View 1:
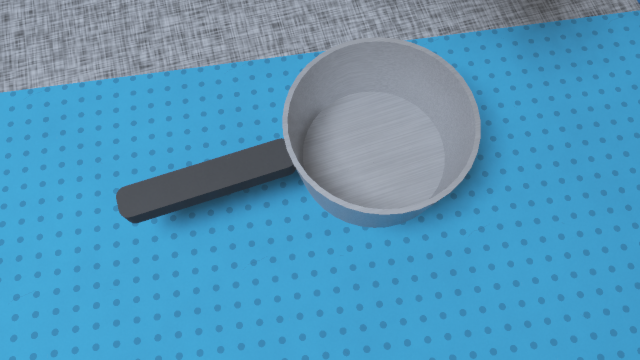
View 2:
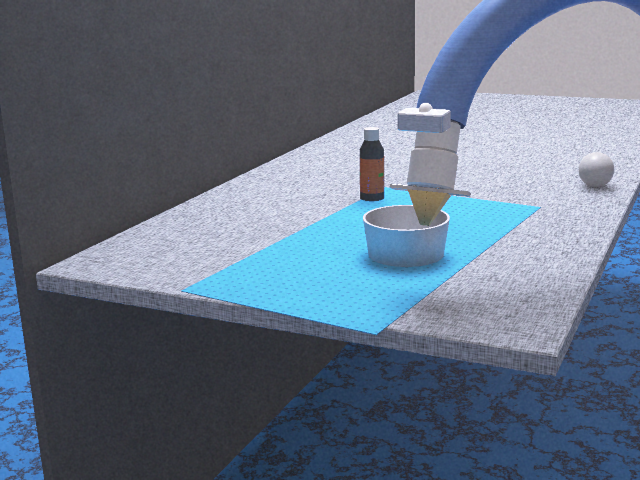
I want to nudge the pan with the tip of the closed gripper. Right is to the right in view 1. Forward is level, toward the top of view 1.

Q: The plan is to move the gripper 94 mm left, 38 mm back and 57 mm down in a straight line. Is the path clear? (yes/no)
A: no
